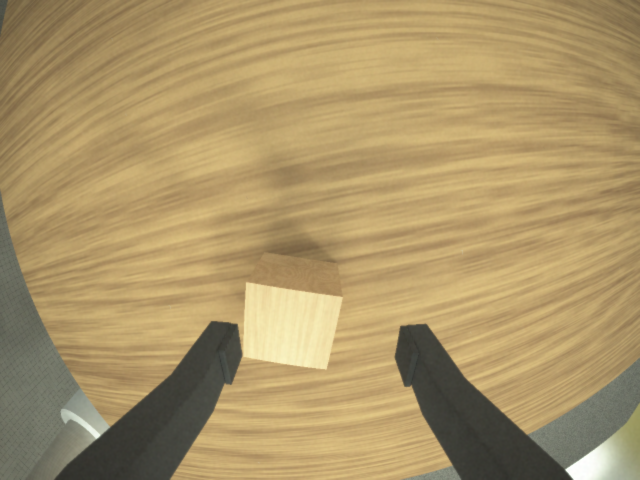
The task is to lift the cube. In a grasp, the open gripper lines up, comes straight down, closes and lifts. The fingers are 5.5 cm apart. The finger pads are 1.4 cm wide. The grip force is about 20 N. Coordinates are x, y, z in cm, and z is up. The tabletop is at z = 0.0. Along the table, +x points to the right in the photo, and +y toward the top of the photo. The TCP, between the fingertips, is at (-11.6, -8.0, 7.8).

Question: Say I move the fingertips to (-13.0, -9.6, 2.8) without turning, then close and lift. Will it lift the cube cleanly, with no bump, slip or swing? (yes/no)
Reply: yes
